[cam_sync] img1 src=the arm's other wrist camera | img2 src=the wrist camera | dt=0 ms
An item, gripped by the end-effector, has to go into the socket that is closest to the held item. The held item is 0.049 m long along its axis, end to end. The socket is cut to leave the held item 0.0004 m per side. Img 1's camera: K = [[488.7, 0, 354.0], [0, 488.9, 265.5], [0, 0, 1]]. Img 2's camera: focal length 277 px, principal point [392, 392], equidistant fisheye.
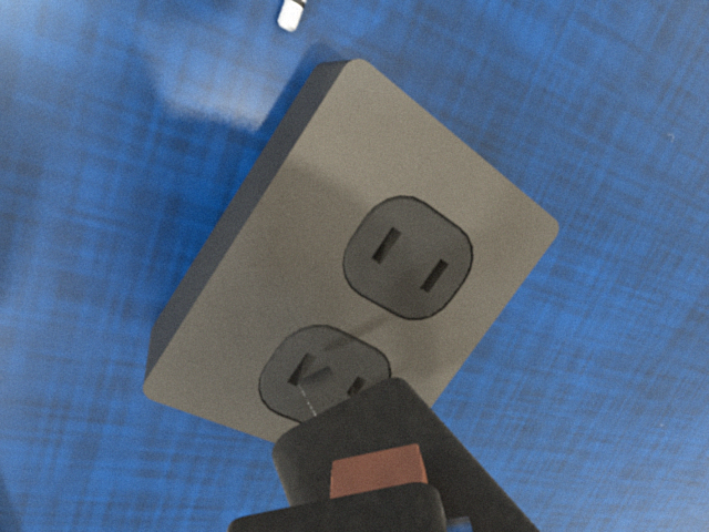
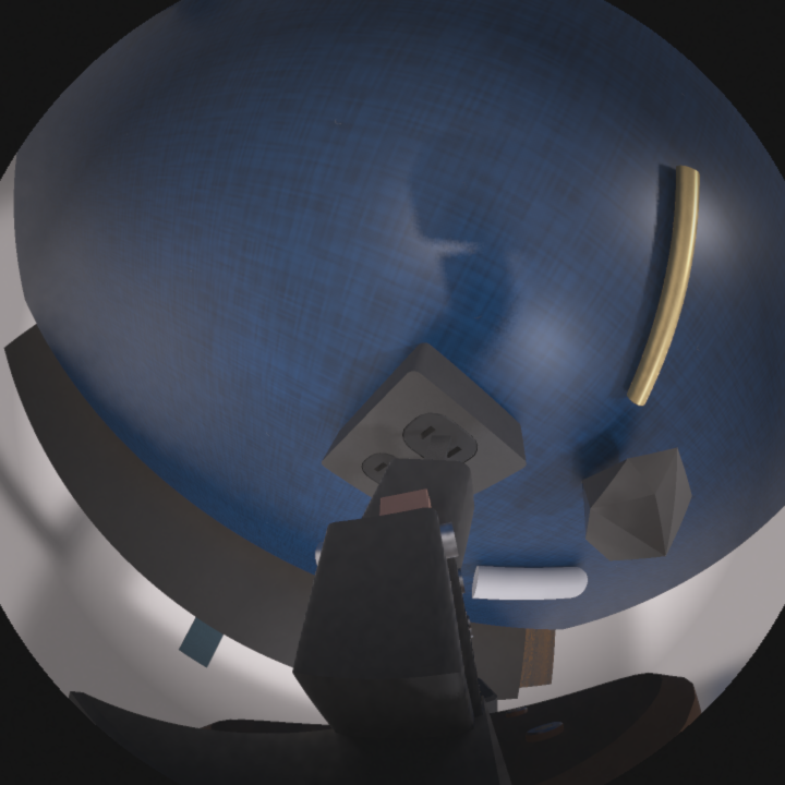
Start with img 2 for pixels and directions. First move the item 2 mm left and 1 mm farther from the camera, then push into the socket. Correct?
No. Swing the item's back end 6 degrees right, pivoting on its tip. Twist it 38 degrees counterclockwise, as seen from its back end. Then make that move, and guide it straight in.
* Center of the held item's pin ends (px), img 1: [323, 399]
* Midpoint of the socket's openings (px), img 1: [327, 381]
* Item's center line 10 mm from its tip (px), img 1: [343, 433]
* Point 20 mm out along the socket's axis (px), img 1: [359, 449]
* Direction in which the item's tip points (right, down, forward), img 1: [-0.40, -0.35, 0.85]
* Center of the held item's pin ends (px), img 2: [444, 451]
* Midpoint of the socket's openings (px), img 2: [440, 442]
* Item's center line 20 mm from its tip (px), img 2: [430, 497]
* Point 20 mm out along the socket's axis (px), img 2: [431, 488]
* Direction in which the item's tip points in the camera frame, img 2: [0.34, -0.53, 0.78]
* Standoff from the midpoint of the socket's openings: 4 mm
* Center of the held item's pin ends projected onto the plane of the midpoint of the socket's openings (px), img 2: [446, 442]
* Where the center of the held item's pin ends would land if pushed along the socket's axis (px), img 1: [317, 386]
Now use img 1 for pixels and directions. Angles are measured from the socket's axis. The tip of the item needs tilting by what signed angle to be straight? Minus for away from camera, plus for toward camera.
-3°
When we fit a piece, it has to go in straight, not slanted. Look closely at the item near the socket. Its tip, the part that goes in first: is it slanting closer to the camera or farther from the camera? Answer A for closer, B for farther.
A
